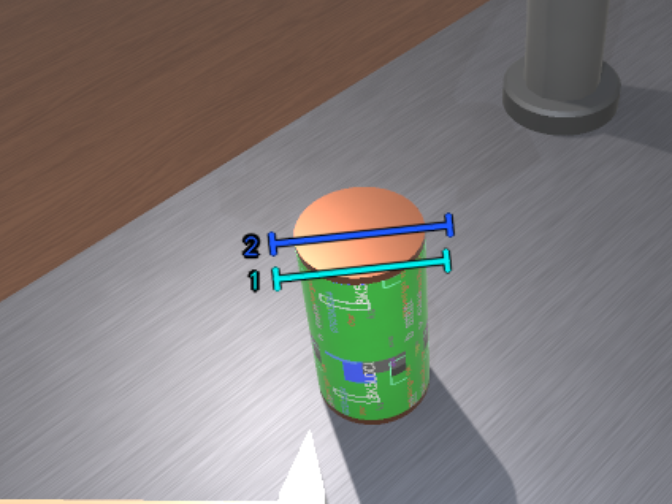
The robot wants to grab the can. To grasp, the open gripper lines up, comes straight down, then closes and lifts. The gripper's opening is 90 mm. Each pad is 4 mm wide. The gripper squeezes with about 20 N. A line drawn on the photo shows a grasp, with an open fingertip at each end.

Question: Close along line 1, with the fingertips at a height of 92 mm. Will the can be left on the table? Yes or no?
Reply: No
